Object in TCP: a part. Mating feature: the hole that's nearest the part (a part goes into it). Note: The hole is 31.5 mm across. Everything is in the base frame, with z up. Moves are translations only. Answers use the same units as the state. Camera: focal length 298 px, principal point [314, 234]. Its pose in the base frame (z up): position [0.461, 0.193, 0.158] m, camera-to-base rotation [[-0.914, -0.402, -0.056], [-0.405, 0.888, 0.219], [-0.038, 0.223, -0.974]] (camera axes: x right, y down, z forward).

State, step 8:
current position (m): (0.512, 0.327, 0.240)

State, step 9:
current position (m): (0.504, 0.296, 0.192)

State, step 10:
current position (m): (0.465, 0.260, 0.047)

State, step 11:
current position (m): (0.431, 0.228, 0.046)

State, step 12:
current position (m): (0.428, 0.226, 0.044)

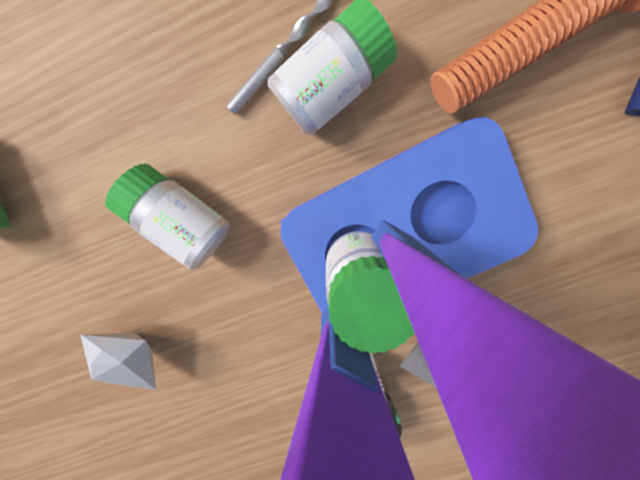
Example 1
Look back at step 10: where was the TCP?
(0.465, 0.260, 0.047)

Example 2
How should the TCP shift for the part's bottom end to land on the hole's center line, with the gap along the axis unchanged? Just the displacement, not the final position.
(0.000, 0.000, 0.000)

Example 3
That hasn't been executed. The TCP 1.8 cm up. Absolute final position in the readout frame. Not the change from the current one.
(0.428, 0.226, 0.062)
